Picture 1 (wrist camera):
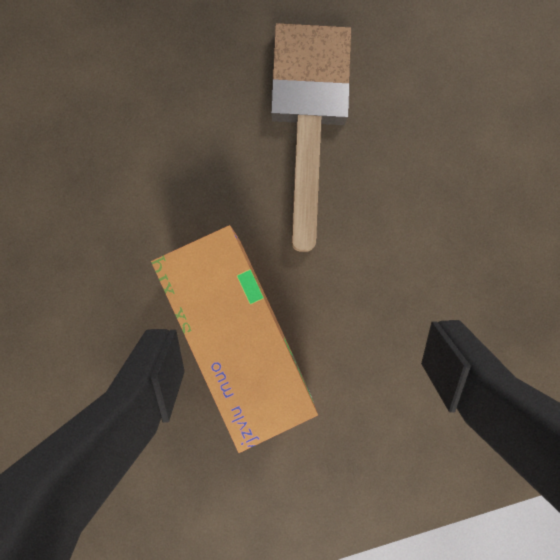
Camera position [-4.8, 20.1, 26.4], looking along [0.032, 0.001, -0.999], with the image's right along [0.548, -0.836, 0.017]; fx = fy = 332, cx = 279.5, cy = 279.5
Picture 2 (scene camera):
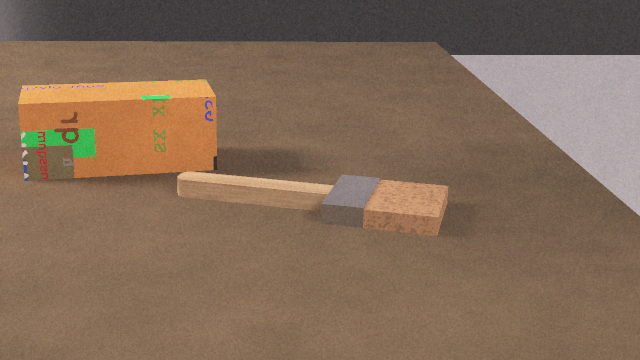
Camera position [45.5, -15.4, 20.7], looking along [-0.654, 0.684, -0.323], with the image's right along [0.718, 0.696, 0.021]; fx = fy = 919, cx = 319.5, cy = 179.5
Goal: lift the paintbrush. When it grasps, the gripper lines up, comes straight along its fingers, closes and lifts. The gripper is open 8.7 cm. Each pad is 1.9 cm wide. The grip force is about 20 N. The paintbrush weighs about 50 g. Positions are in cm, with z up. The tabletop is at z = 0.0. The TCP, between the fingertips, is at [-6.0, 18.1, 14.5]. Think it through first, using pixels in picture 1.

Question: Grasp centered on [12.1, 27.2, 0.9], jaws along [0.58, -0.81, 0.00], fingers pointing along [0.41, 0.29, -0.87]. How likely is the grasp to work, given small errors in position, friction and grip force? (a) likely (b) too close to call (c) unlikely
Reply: Open fingertips: [261, 60] and [372, 57]
Their height above the table: 0.9 cm
Way in: clear.
The fingers overlap it by 0.9 cm from their tips.
Width at the pads: 6.0 cm
Once gripped, the pads press on it about 10° from head-on.
Weight: about 50 g
Center of mass: [309, 113]
The pads can hold that.
Answer: a
